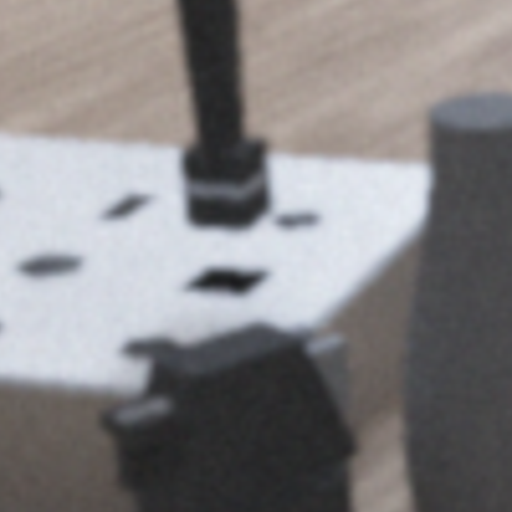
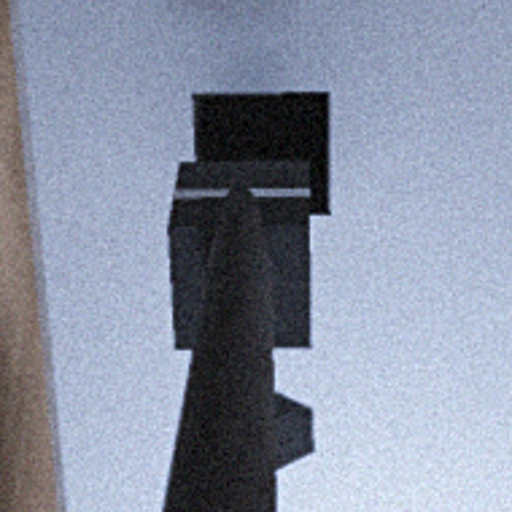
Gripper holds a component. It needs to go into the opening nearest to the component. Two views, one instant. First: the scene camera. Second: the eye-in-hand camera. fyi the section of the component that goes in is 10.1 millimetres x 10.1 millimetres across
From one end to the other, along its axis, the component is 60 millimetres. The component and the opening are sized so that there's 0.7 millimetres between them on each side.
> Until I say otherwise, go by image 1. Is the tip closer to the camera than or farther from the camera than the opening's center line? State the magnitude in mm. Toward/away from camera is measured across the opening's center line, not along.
0.5 mm farther
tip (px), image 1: (230,220)
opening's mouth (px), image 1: (227,280)
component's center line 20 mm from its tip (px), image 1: (217,90)
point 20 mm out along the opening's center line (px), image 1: (213,153)
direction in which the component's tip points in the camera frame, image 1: [0.03, 0.85, 0.52]
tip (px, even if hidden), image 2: (246,216)
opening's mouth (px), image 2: (262,155)
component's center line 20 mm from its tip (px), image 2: (236,348)
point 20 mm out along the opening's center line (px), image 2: (256,267)
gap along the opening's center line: 9.3 mm
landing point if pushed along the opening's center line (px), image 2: (249,168)
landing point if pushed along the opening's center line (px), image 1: (236,278)
